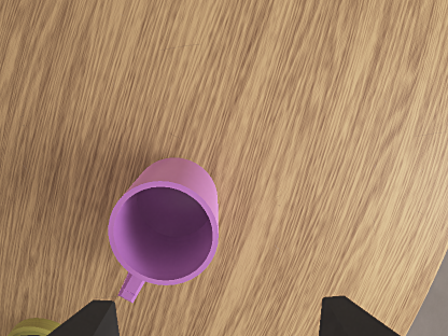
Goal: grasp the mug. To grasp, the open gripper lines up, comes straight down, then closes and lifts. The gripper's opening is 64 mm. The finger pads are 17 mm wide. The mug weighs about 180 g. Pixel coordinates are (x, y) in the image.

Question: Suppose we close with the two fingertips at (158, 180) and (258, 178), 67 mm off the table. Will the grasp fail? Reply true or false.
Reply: true
